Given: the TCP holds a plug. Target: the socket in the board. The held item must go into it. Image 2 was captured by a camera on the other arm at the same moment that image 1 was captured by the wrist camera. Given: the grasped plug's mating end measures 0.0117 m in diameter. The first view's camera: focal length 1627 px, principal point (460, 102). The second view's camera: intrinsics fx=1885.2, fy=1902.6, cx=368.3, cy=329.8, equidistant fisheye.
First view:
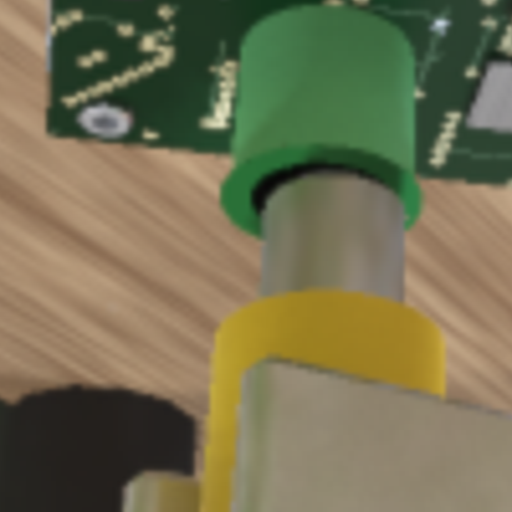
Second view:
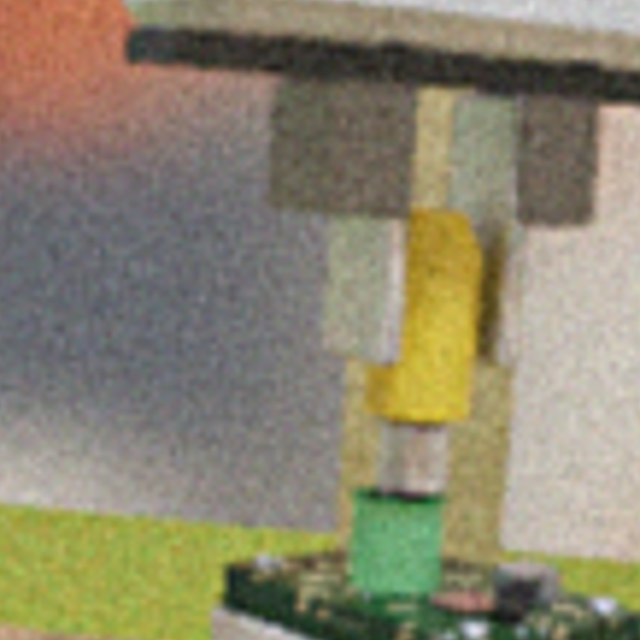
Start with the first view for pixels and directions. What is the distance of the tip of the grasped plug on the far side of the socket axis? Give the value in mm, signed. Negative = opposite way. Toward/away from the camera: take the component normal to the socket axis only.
-1.1

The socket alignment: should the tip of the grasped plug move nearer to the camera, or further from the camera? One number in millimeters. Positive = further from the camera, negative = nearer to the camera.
1.1
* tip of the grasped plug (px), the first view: (336, 196)
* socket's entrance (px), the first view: (321, 200)
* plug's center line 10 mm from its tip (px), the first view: (331, 301)
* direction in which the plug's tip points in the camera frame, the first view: [-0.01, -0.81, 0.58]
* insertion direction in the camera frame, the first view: [-0.02, -0.82, 0.58]
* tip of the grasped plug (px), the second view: (409, 495)
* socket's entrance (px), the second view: (399, 495)
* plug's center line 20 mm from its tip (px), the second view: (418, 376)
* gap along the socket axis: 0.2 mm
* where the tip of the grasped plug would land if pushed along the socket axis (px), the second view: (409, 496)
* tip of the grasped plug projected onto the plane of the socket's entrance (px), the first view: (336, 194)
